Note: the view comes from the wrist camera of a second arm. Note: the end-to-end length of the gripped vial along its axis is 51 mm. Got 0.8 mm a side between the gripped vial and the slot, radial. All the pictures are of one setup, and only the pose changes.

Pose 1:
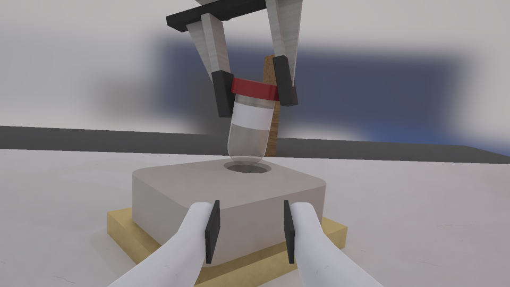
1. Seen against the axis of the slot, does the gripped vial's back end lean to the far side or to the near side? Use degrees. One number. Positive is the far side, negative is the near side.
-1.2
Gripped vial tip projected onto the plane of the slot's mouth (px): (243, 165)

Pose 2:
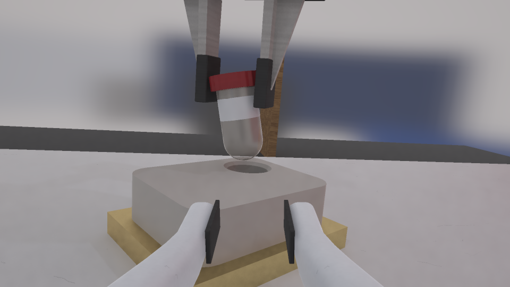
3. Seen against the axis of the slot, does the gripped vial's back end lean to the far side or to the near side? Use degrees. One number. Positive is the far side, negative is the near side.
2.5
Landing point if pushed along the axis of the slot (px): (245, 167)

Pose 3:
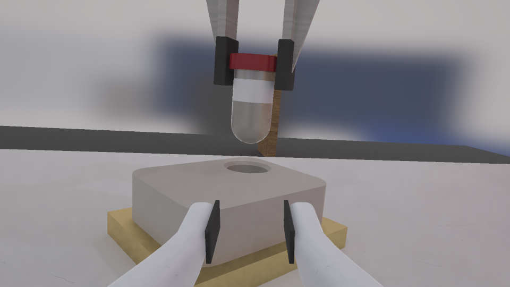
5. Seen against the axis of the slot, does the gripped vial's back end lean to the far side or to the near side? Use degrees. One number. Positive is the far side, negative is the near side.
0.0
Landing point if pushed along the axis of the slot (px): (247, 166)

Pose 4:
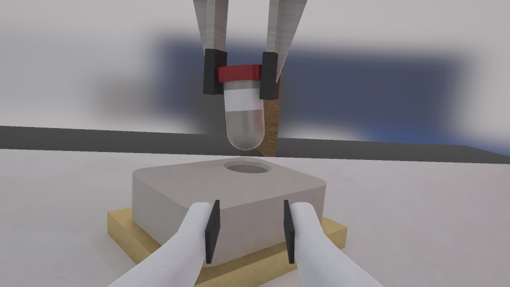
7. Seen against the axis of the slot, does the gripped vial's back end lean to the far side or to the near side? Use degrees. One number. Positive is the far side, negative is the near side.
2.8
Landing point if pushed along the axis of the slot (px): (245, 163)

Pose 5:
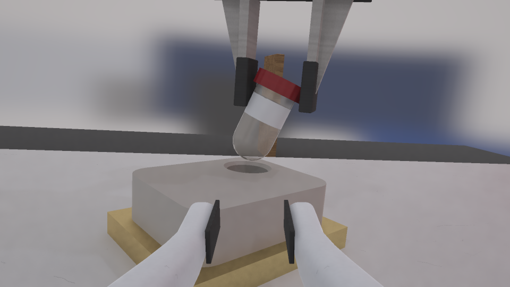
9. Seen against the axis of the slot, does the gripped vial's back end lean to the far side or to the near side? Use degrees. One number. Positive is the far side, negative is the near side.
0.1
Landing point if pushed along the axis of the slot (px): (243, 168)

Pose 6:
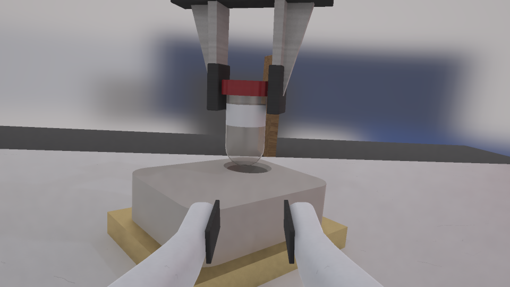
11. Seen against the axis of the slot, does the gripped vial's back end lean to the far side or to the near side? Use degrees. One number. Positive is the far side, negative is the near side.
0.7
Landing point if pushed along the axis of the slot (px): (244, 166)

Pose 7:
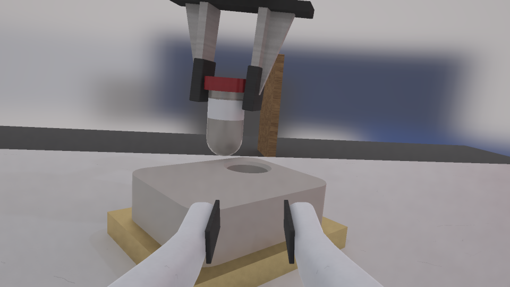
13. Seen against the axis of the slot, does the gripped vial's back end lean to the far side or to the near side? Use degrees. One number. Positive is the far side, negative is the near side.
0.0
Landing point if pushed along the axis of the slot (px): (223, 157)

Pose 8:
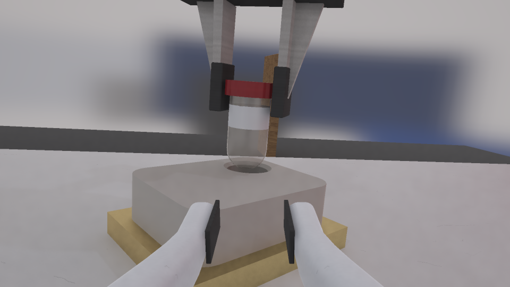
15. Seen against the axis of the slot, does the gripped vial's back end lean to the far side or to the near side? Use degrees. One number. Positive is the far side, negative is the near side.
0.0
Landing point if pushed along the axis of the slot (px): (245, 168)
